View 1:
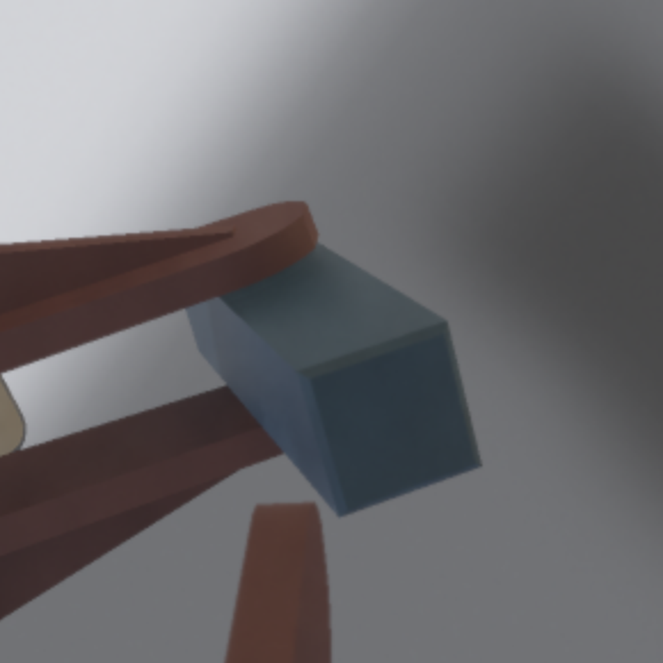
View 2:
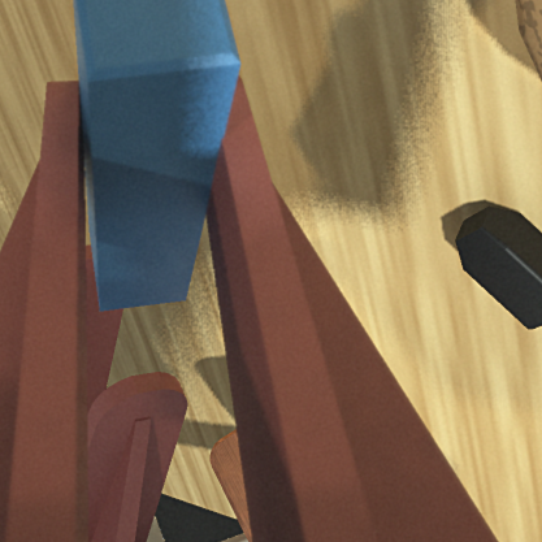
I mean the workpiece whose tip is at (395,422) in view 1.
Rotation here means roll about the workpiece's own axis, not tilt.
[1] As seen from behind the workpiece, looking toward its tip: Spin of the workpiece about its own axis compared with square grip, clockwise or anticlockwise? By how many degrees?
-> Anticlockwise, 6°
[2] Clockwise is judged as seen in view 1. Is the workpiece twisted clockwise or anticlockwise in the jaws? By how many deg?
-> Clockwise, 6°
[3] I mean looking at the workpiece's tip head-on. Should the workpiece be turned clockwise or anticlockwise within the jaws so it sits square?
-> Anticlockwise
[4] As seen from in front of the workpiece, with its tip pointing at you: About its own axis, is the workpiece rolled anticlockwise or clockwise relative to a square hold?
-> Clockwise
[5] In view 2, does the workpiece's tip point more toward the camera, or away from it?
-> Away
